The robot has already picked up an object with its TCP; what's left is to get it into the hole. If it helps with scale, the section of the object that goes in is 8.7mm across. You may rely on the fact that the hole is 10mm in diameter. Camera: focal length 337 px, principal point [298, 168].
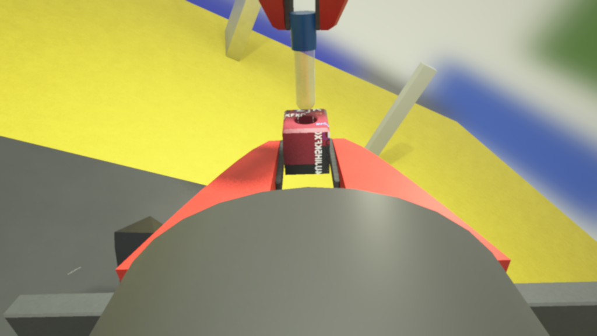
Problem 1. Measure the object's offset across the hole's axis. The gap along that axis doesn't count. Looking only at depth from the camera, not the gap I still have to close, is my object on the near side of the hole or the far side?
It's on the far side.
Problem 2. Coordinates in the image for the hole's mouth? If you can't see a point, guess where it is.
[305, 119]
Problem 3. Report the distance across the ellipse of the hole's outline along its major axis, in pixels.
23
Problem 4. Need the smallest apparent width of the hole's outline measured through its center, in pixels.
9
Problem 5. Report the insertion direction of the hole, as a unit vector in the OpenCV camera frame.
[0.04, 0.85, 0.53]
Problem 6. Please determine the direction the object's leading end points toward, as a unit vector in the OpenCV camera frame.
[0.04, 0.85, 0.53]
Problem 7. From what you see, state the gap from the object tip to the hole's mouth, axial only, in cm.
0.12
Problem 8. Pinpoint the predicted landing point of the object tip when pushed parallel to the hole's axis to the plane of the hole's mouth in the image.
[305, 112]
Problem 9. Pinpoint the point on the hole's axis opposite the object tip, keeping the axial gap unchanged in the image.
[305, 116]
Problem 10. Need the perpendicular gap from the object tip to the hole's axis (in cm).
0.79
